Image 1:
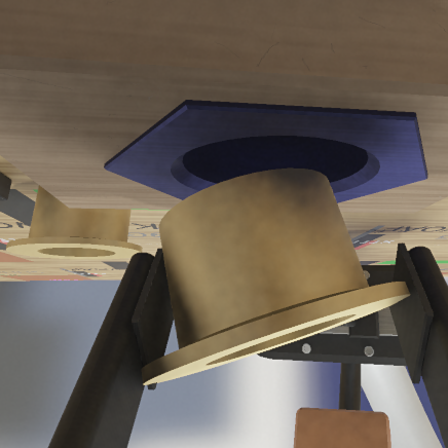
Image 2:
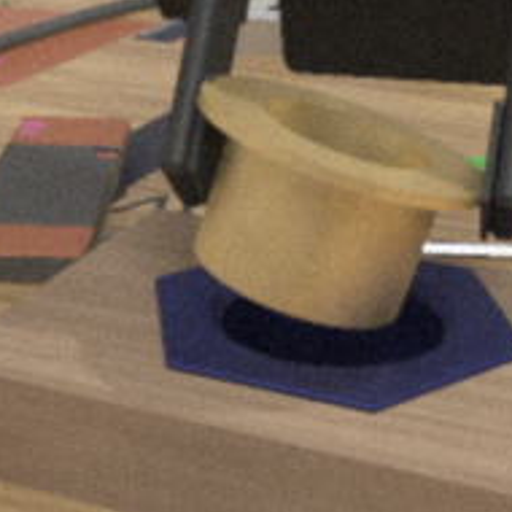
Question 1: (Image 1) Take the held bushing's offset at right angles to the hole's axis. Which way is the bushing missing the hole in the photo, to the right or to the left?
It's missing it to the left.
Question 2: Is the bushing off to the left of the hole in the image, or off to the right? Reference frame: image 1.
It's off to the left.
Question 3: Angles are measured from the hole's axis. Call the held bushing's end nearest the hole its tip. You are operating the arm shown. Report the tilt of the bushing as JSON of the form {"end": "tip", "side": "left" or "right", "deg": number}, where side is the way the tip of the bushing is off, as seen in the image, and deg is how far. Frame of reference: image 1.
{"end": "tip", "side": "left", "deg": 15}
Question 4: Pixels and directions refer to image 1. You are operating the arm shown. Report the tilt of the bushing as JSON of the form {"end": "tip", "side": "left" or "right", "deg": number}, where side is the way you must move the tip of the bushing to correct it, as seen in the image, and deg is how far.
{"end": "tip", "side": "right", "deg": 15}
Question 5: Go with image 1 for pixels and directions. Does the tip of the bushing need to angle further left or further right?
Further right
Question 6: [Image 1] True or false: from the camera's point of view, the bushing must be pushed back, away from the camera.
False
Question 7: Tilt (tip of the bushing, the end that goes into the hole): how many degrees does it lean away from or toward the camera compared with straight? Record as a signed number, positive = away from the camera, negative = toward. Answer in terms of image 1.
7°
